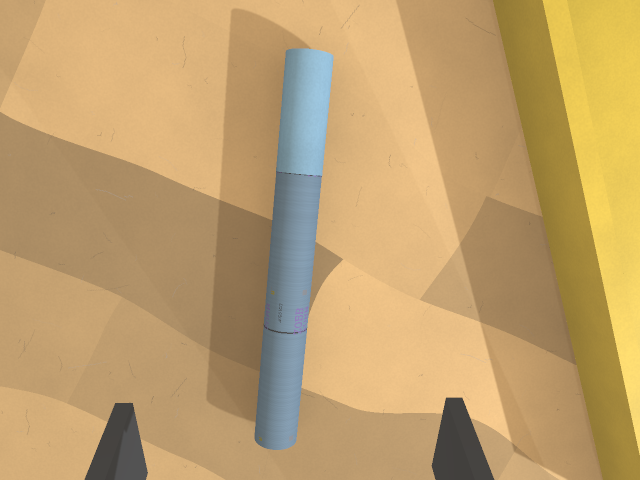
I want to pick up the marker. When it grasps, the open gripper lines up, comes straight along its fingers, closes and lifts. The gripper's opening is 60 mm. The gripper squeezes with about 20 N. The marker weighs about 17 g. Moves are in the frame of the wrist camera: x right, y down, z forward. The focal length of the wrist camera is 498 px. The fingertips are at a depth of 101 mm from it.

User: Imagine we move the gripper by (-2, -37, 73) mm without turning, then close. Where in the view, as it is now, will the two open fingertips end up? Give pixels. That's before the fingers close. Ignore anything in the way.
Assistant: (210, 245) and (381, 246)

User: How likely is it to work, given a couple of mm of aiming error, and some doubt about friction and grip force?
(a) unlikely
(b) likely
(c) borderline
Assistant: c

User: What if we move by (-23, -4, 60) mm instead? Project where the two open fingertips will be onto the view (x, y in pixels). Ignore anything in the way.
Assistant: (135, 349) and (322, 347)

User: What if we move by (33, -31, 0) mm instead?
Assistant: (306, 282) and (596, 281)
